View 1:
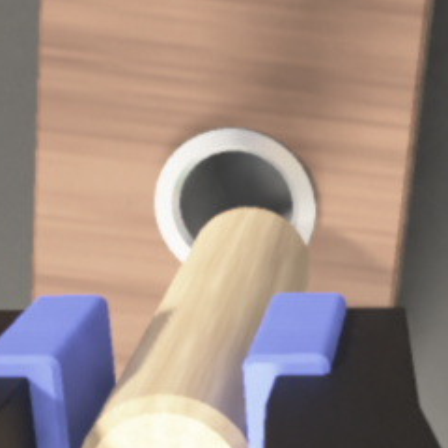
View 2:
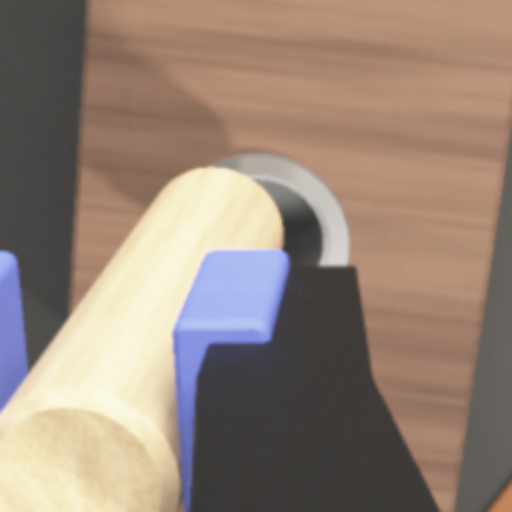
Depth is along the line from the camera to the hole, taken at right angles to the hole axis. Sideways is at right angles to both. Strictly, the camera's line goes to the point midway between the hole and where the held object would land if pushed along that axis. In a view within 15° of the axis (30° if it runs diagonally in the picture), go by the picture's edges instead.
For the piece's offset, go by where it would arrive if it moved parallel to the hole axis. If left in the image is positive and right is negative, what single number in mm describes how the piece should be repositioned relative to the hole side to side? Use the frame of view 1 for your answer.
+5 mm

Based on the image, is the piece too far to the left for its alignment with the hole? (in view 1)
No

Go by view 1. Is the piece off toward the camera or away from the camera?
away from the camera

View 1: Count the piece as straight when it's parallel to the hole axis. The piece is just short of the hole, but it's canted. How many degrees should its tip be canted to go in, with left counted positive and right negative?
-2°
